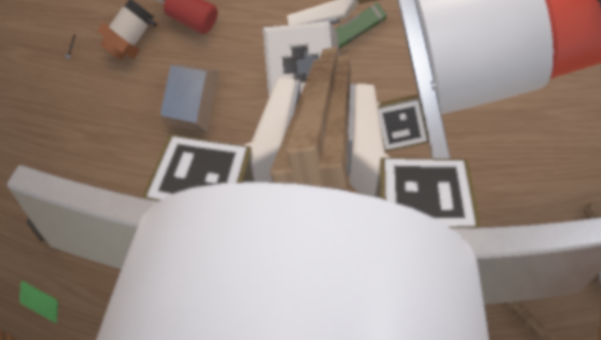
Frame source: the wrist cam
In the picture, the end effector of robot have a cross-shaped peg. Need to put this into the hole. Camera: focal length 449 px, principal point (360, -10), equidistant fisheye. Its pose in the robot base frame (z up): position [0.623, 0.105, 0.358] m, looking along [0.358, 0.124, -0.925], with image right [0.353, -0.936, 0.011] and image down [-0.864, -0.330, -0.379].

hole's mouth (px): (300, 64)
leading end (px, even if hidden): (332, 64)
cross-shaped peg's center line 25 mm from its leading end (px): (328, 85)
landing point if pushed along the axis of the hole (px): (333, 64)
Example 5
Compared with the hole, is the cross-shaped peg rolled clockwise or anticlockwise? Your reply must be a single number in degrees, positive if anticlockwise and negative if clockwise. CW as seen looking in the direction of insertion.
3
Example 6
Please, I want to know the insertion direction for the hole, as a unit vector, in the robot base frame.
[0.21, 0.05, -0.98]
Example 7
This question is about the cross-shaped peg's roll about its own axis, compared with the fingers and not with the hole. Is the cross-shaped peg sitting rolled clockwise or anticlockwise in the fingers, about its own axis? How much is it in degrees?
13° anticlockwise
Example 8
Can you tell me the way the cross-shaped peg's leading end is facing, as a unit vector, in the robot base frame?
[0.41, 0.16, -0.90]
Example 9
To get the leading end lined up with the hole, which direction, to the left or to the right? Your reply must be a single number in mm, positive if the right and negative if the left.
-11.0
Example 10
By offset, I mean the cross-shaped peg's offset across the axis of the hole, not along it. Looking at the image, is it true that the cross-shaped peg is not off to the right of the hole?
No
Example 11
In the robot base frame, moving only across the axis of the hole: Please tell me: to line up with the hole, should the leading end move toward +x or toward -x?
-x
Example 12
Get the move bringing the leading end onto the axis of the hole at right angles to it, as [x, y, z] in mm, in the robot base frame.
[-4.0, 10.3, -0.3]
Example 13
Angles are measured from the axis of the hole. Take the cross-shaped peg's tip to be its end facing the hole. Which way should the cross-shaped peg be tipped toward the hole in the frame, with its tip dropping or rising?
dropping
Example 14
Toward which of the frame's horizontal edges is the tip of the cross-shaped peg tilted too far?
Toward the top edge
